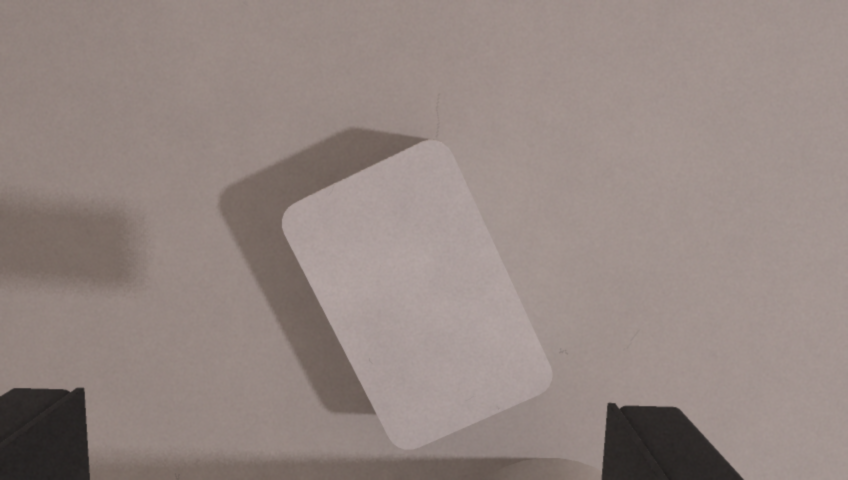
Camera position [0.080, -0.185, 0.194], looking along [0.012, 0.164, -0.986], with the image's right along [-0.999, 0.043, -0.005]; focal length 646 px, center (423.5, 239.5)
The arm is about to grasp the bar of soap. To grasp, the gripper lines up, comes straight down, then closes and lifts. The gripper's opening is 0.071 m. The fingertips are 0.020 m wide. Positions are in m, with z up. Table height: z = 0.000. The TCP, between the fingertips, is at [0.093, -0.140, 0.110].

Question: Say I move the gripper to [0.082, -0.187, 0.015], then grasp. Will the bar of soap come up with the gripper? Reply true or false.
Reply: false
